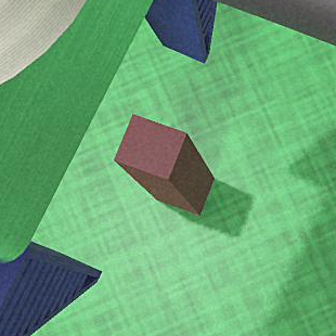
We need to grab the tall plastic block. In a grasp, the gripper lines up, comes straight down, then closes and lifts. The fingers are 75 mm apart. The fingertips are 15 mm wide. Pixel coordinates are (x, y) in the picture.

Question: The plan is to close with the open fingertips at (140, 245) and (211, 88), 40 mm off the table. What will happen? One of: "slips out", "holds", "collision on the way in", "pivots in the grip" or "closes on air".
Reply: holds
